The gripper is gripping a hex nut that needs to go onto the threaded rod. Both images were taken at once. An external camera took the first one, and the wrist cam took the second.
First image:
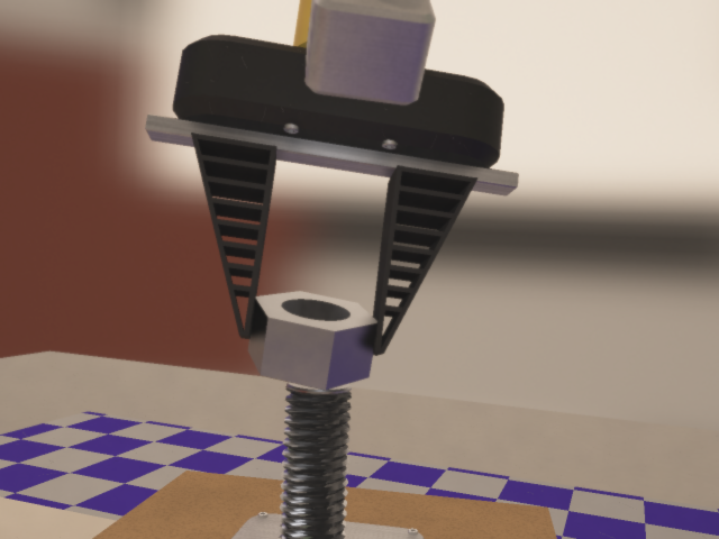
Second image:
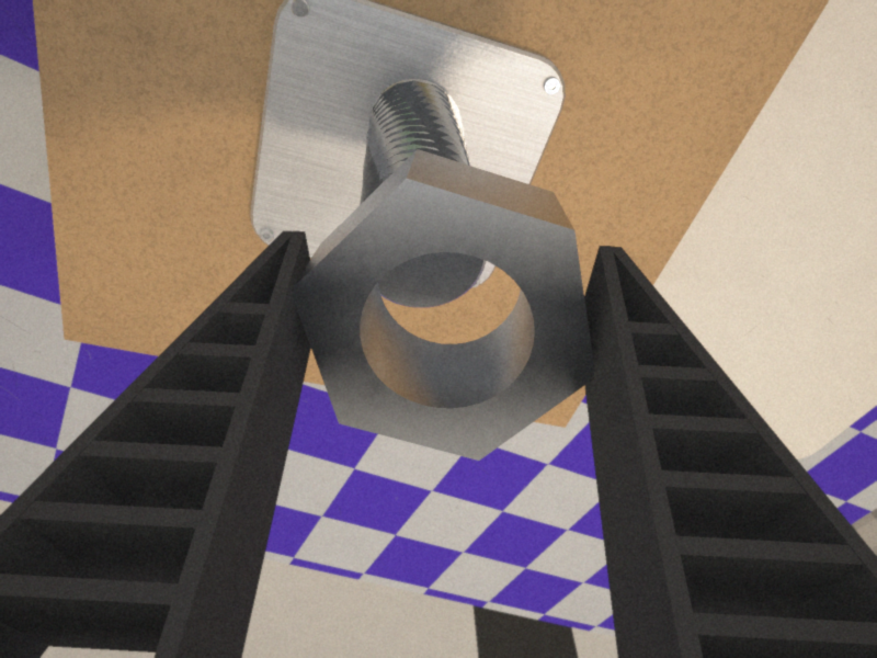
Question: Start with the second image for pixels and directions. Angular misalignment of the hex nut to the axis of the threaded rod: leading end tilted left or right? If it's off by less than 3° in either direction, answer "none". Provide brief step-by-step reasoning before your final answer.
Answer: Leading end at (449, 280)
20 mm back along its center line: (446, 333)
If it were straight, that would be at (458, 358)
The difference has a component of 10.0 px left
At about 7.08 px/mm, that's 10.0 / 7.08 = 1.4 mm
Its rear end leans asin(1.4 / 20) = 4° that way, so its leading end points right
Answer: right
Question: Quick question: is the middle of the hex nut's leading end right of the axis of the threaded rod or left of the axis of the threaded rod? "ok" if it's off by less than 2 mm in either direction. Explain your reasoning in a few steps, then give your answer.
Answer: Leading end at (449, 280), threaded rod at (422, 257)
Gap along the axis ≈ 6.5 mm
Pushed straight on, it lands at (447, 260)
Its miss has a component of 24.1 px right
Scale that way ≈ 5.66 px/mm
Offset = 24.1 / 5.66 = 4.3 mm
Answer: right
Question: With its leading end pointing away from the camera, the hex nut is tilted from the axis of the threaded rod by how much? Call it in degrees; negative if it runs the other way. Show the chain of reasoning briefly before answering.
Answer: If it were straight, the hex nut would be seen about 34° from end-on
It's seen about 22° from end-on
Its rear end leans 34 - 22 = 12° closer to the camera, so its leading end points farther from the camera
Answer: 12
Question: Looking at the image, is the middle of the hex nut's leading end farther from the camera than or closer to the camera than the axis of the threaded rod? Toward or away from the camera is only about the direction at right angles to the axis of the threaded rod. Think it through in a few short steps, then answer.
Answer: The second image: leading end at (449, 280), threaded rod at (422, 257)
The first image: leading end at (307, 364), threaded rod at (319, 383)
Let g be the gap along the axis, d the offset away from the second image's camera, and s the offset to the right in the second image
s ≈ 4.3 mm
In the second image it looks 4.1 mm out along the axis: 0.53 g + 0.85 d - 0.03 s = 4.1
In the first image it looks 6.4 mm out along the axis: 0.98 g + 0.18 d - 0.03 s = 6.4
Solving: g = 6.5 mm, d = 0.9 mm
Answer: farther
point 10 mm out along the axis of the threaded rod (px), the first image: (320, 355)
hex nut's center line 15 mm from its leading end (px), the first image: (313, 324)
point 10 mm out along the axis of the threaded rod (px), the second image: (424, 290)
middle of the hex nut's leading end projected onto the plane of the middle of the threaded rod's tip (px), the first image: (306, 382)
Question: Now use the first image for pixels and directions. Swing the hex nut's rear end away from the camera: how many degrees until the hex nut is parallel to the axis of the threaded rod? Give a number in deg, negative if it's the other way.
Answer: 12
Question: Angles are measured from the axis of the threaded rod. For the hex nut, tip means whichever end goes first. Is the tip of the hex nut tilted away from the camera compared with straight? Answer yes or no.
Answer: yes
